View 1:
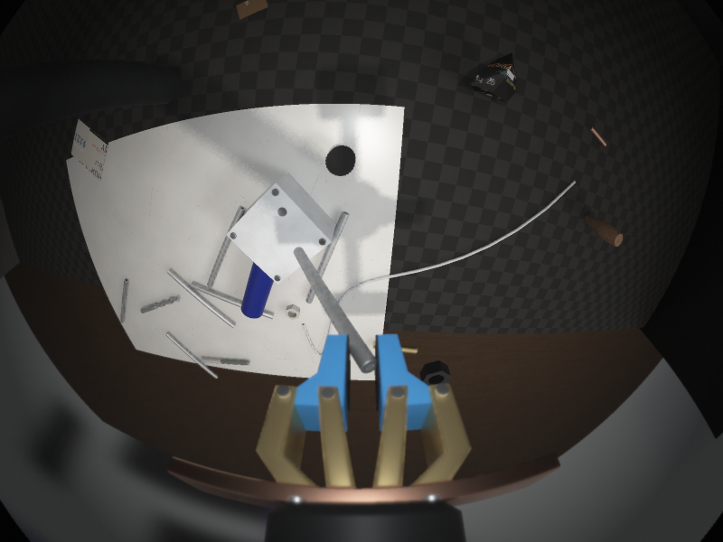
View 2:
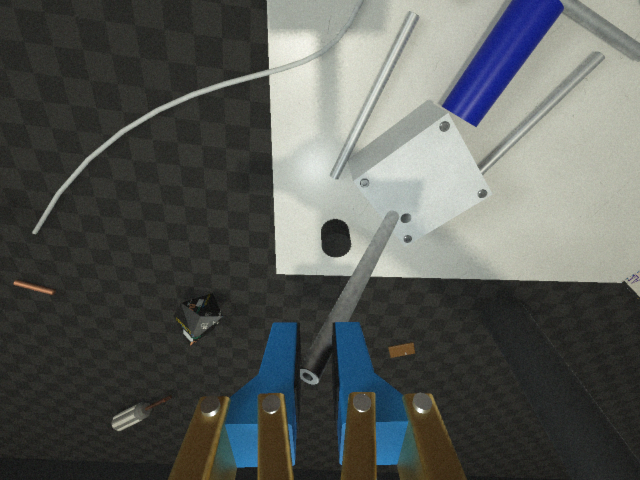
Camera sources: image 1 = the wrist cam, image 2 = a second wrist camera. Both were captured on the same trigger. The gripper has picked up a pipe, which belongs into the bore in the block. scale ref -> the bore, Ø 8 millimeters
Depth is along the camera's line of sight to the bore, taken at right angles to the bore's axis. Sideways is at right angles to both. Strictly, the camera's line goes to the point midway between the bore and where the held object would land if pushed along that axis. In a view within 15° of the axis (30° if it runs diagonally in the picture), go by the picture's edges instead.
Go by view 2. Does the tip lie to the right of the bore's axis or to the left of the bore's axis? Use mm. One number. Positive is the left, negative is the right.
+7.1

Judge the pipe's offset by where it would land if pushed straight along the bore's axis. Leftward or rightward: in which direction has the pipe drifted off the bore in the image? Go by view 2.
Leftward

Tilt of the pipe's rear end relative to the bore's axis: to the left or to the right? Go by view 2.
left

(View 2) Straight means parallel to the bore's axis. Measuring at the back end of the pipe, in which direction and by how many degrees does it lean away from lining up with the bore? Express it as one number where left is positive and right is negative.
+22°

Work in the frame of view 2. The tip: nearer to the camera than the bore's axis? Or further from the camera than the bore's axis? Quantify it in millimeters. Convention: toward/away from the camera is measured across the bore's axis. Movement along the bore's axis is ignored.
nearer, 26.5 mm

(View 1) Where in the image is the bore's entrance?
(282, 211)

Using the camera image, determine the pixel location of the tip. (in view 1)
(298, 251)

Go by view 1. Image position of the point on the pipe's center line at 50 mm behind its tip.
(318, 286)

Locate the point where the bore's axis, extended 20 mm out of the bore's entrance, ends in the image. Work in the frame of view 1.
(275, 220)

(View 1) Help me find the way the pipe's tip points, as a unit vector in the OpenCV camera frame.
[-0.44, -0.44, 0.78]

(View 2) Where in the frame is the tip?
(392, 216)

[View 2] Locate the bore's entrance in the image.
(406, 218)

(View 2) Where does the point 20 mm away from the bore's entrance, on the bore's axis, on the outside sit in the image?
(413, 232)

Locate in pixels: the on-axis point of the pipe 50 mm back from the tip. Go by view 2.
(367, 263)

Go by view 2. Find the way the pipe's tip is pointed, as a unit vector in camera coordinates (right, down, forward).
[0.41, -0.51, 0.76]

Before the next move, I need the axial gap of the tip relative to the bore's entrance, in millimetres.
33.3 mm

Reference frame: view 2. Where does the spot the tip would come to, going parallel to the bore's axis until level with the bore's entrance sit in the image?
(382, 192)

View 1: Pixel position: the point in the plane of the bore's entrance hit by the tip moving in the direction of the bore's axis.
(306, 233)
